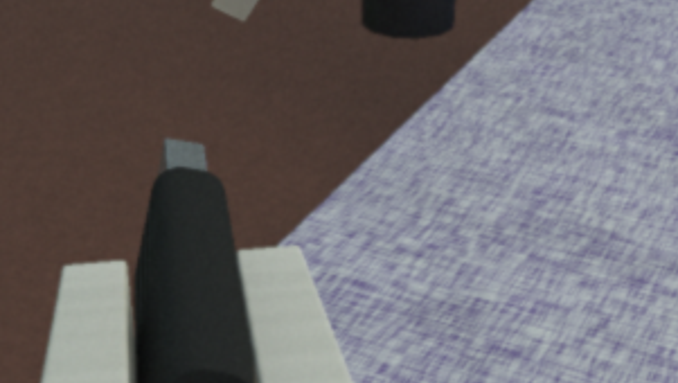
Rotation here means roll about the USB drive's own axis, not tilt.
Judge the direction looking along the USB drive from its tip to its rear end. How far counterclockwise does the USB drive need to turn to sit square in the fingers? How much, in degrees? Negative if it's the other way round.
-15

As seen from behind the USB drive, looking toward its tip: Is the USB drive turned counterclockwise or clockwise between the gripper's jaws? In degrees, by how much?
clockwise, 15°

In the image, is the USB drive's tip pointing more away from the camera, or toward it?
away
